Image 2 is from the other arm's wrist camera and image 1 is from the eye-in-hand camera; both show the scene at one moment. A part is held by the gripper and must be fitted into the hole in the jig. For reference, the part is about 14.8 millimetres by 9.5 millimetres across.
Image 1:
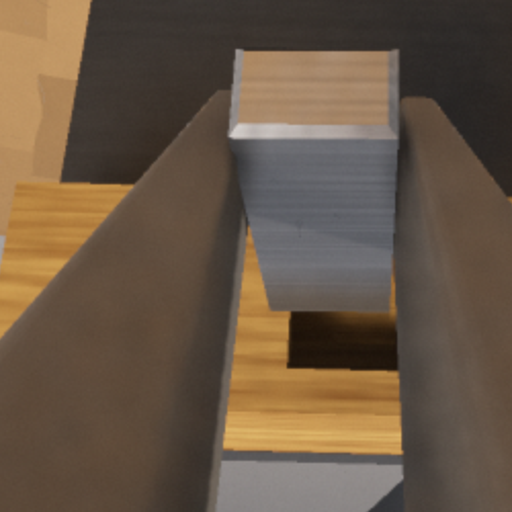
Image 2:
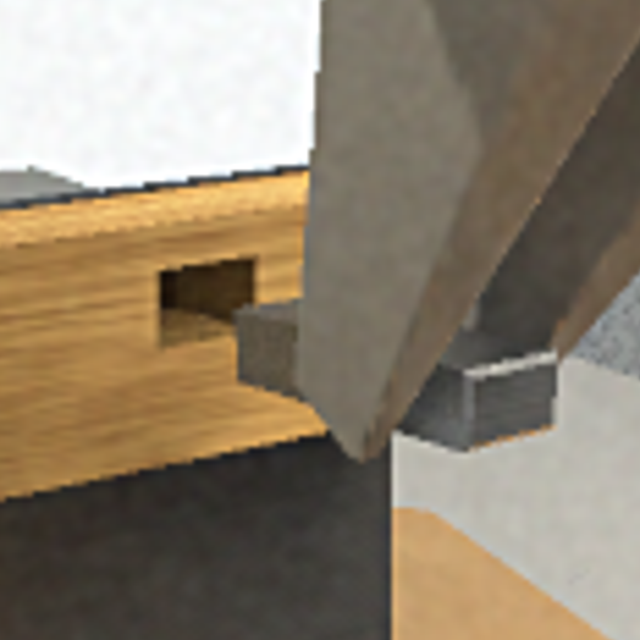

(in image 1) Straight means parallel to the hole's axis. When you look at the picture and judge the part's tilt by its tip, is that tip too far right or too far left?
The tip is too far right.
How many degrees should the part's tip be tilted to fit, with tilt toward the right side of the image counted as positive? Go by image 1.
-3°
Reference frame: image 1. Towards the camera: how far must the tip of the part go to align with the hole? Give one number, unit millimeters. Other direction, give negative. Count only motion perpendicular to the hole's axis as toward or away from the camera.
3
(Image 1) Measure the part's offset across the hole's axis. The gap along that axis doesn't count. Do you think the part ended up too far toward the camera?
No
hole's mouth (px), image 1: (347, 331)
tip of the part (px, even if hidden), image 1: (331, 278)
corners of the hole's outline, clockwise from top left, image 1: (290, 292), (406, 296), (406, 371), (286, 368)
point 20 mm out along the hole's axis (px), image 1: (354, 275)
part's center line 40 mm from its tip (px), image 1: (316, 110)
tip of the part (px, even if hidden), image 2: (277, 335)
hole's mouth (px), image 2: (208, 302)
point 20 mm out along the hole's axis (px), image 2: (294, 328)
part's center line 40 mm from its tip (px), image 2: (491, 396)
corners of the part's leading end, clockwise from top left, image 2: (236, 313), (316, 299), (316, 356), (237, 372)
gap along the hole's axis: 12 mm
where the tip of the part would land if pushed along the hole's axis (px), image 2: (224, 319)
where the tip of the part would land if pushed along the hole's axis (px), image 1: (328, 312)
